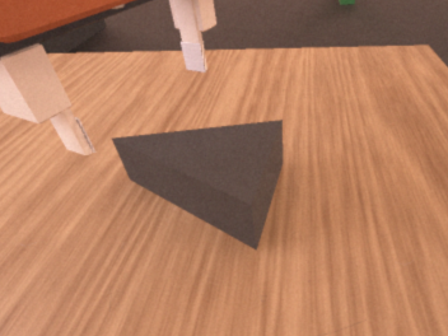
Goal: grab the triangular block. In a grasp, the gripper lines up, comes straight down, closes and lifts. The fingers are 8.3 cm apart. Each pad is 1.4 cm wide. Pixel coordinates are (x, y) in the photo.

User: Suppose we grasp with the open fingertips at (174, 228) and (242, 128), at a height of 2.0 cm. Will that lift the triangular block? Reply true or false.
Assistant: true
